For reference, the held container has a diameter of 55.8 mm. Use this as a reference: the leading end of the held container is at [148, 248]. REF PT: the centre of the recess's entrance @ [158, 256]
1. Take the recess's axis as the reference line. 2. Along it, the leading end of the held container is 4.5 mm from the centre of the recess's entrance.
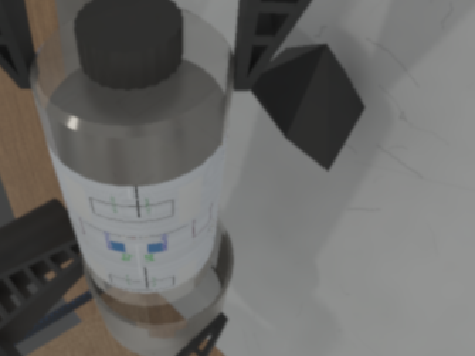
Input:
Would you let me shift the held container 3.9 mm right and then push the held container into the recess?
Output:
No. Swing the held container's back end 4° to the near side, pivoting on its leading end. Then make that move, and guide it straight in.
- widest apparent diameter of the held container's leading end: 118 px
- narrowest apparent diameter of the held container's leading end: 103 px
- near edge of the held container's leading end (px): [153, 303]
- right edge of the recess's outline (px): [228, 249]
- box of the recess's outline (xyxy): [87, 195, 229, 324]
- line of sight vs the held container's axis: 28°
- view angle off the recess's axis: 24°
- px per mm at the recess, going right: 2.3
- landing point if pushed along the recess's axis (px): [149, 252]
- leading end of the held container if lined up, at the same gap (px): [157, 251]
